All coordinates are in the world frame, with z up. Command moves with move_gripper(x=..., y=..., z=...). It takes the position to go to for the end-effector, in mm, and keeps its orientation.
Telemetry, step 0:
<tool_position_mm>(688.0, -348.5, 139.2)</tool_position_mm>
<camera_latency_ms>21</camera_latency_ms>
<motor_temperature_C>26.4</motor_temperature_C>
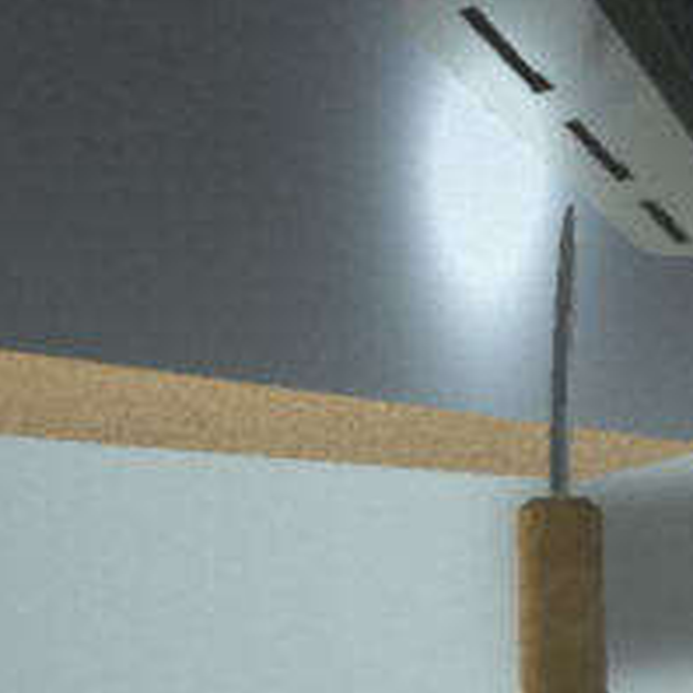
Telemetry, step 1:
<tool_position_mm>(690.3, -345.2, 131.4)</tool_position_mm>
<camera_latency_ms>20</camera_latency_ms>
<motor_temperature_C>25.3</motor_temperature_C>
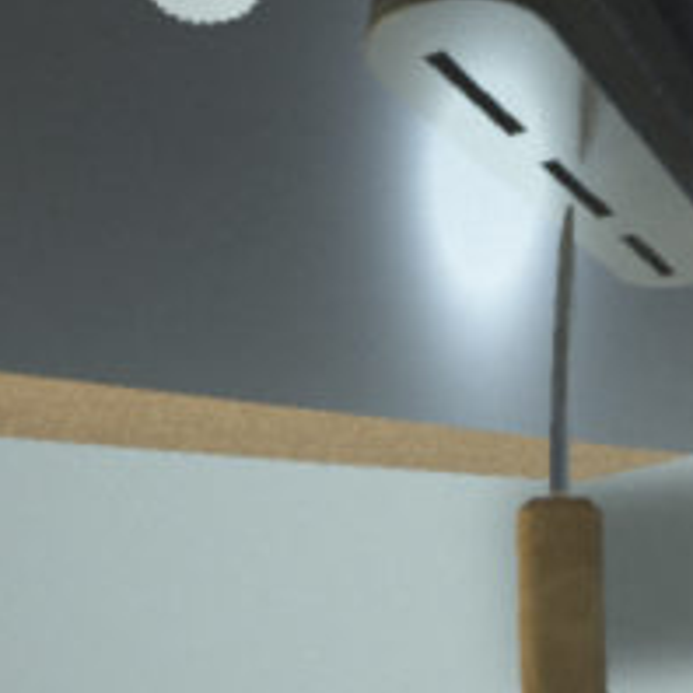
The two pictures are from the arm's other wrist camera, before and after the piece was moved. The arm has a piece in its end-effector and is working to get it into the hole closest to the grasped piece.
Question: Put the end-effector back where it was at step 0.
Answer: move_gripper(x=688.0, y=-348.5, z=139.2)
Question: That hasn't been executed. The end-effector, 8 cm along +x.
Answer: move_gripper(x=770.3, y=-345.2, z=131.4)
